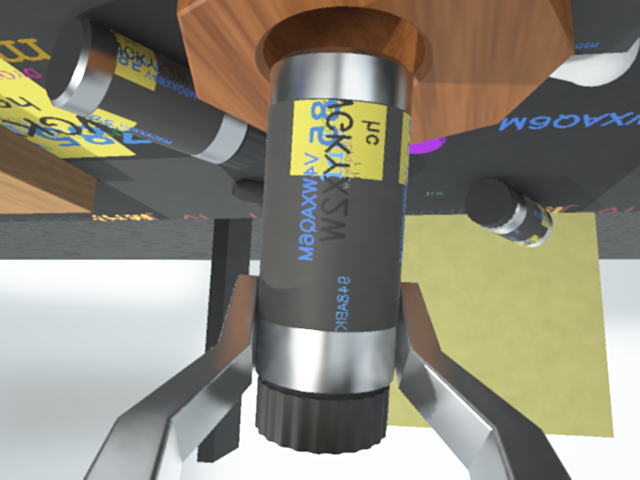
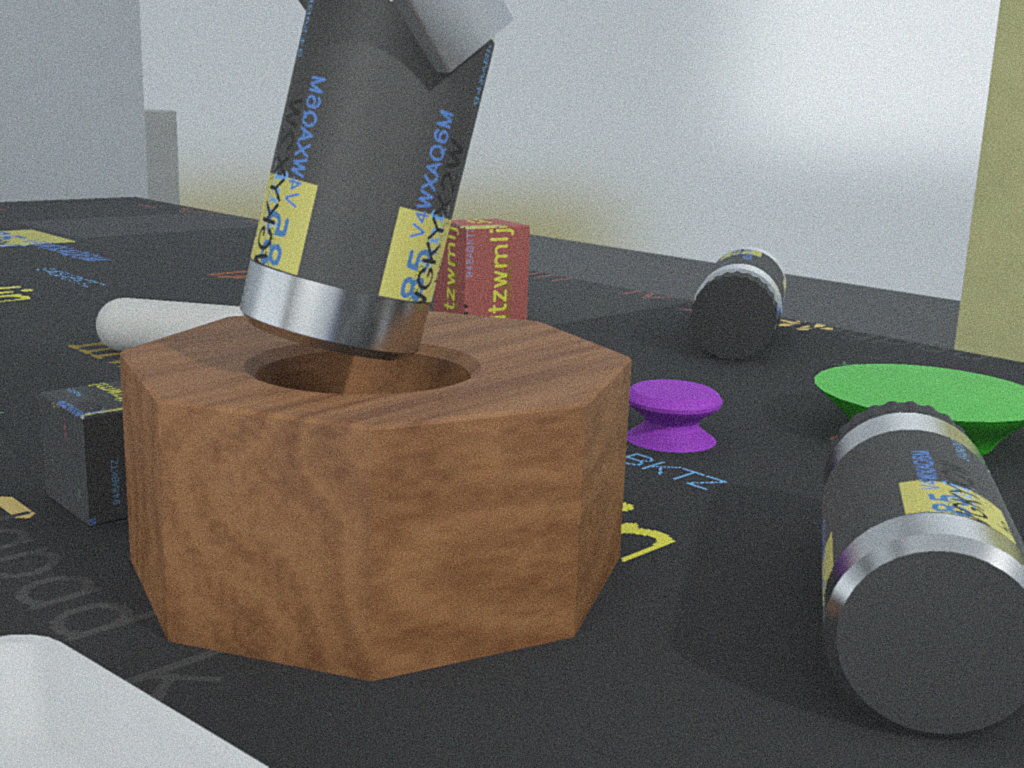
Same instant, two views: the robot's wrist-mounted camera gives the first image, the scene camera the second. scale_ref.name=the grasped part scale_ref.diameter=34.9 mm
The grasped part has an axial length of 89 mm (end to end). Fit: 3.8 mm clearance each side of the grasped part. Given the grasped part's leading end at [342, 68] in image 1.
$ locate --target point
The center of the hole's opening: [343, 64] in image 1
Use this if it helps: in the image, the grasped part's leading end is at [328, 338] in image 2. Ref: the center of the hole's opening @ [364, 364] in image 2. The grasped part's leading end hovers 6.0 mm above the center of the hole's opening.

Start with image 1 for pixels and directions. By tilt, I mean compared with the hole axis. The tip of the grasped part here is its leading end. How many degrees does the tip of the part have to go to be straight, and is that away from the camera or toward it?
14°, away from the camera

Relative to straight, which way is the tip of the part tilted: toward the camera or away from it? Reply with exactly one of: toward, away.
toward

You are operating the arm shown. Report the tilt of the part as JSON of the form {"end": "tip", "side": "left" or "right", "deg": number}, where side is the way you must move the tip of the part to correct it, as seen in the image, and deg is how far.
{"end": "tip", "side": "left", "deg": 2}

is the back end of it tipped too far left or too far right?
left

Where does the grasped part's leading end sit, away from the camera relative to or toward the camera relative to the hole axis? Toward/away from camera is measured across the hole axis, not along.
toward

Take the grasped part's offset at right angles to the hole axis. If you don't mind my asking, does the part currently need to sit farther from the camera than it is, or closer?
farther
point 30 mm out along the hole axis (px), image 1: [341, 172]
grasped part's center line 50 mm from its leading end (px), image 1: [330, 271]
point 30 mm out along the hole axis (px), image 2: [364, 212]
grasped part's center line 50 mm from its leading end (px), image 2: [389, 80]
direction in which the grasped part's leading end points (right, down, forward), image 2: [-0.25, 0.96, 0.13]
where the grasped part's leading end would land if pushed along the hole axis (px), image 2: [328, 369]
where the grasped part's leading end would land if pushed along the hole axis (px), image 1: [342, 46]
